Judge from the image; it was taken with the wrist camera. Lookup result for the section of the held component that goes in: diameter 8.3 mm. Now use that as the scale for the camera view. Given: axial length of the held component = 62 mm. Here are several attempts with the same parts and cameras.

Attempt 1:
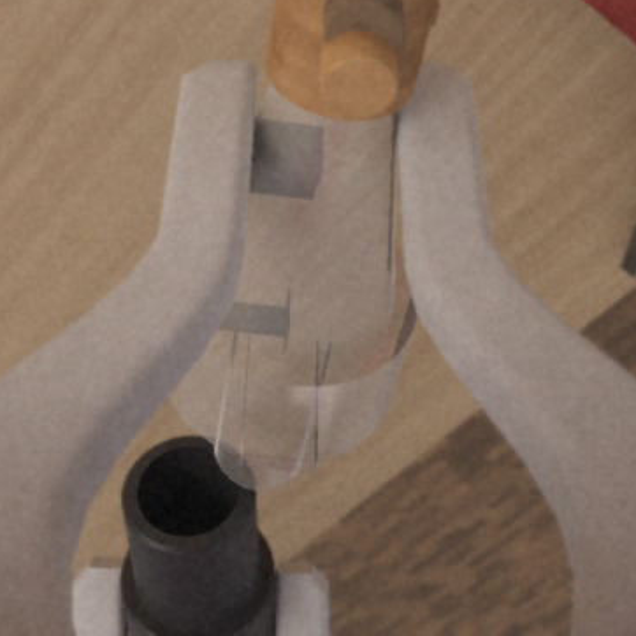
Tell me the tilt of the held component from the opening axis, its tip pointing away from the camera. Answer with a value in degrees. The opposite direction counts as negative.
1
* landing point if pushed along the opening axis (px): (258,463)

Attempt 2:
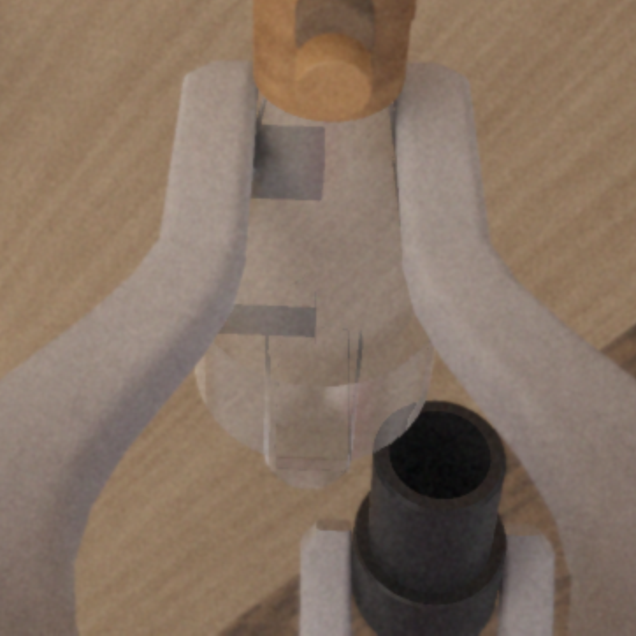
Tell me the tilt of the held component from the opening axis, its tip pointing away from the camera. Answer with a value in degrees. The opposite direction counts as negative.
-1
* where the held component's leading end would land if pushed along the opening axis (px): (307,453)

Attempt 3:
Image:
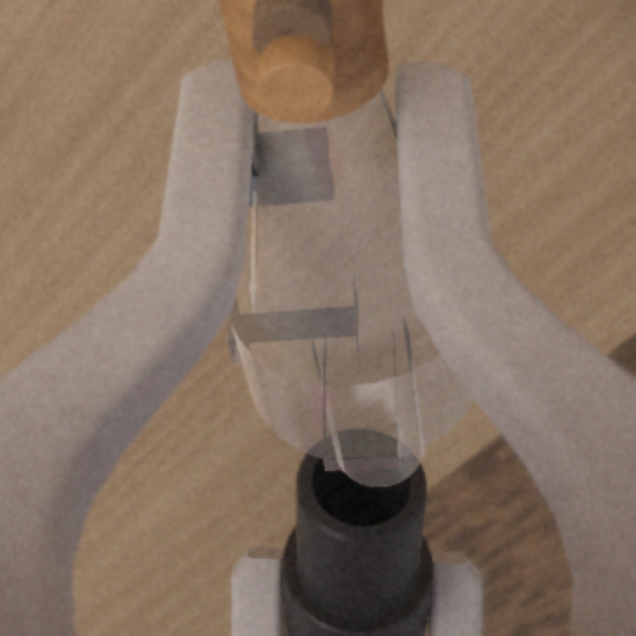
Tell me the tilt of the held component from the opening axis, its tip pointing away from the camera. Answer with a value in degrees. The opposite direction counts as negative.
2
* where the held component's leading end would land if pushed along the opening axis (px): (378,473)

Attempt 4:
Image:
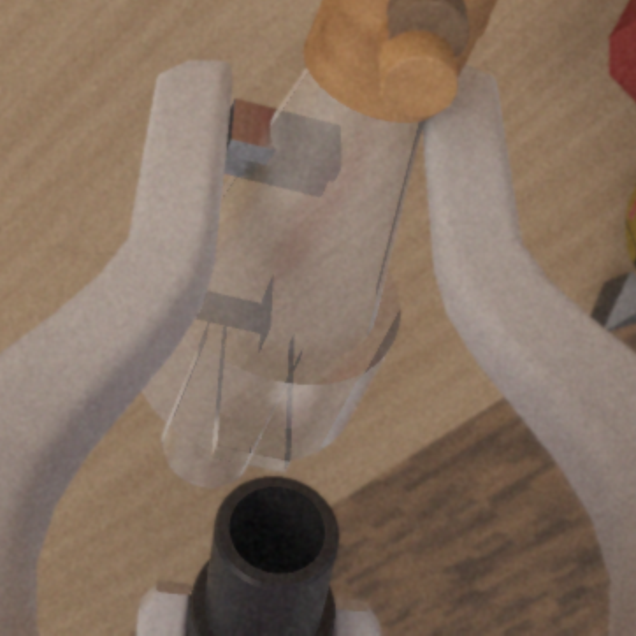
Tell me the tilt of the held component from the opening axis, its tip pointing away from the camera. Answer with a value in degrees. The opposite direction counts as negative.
-2
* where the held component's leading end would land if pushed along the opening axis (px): (197,520)

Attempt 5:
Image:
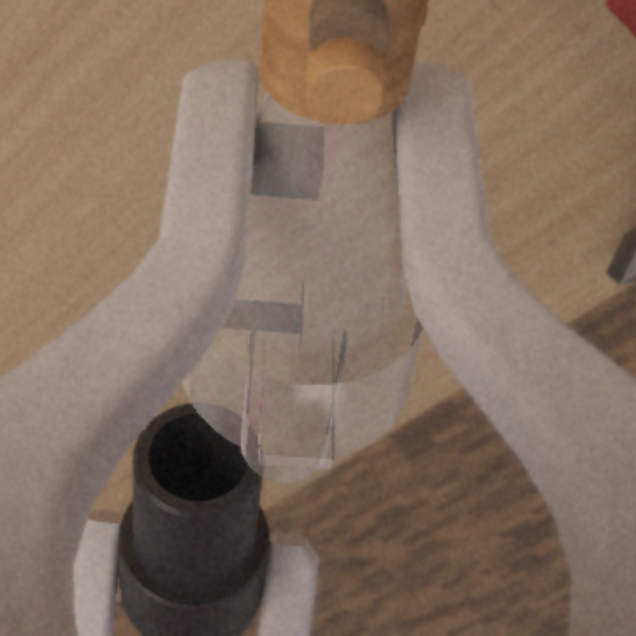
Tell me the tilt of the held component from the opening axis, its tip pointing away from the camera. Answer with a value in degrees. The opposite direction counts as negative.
0
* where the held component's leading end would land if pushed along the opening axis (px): (282,456)

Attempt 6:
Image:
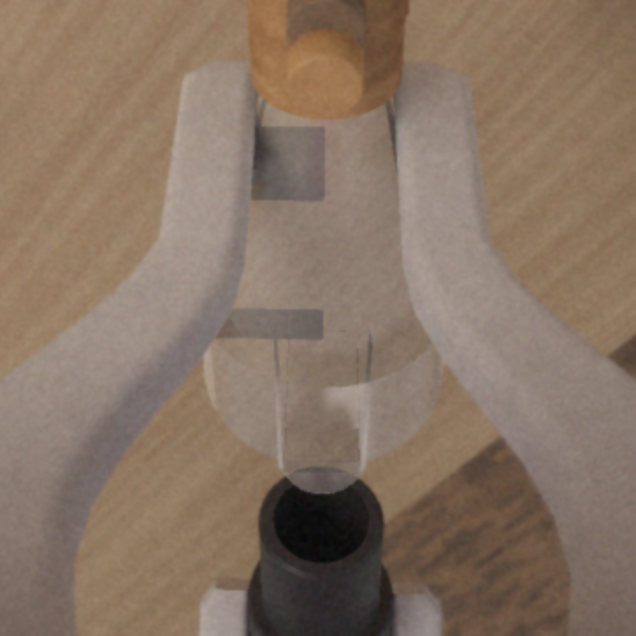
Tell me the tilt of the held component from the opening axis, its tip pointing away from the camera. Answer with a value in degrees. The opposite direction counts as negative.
0
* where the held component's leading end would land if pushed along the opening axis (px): (321,518)

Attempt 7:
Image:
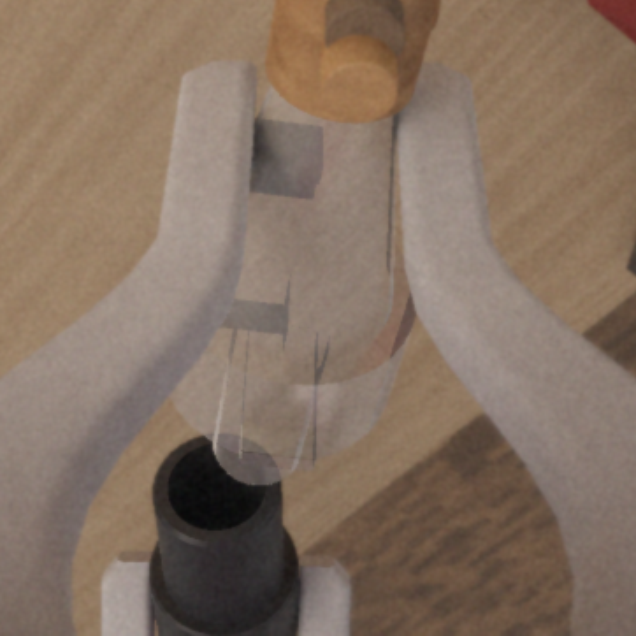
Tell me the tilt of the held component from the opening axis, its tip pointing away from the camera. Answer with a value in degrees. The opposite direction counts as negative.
2
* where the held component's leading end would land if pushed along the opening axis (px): (258,477)

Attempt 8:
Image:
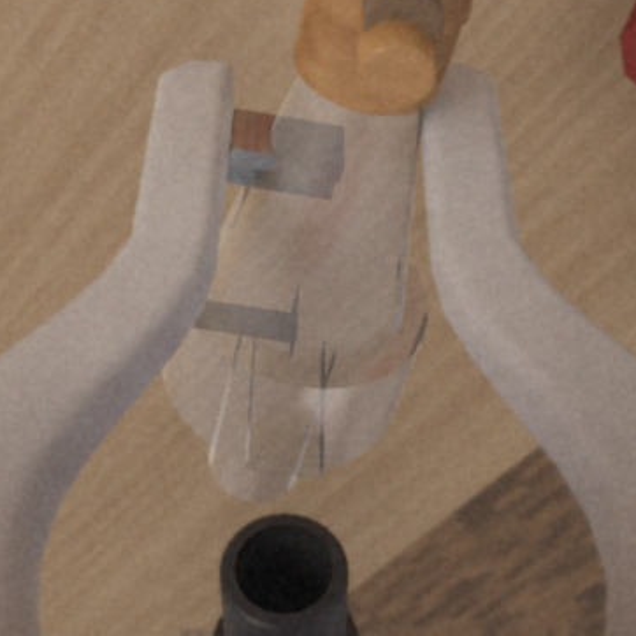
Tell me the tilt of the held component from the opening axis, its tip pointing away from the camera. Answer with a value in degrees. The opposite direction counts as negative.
0
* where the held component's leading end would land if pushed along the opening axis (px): (256,542)
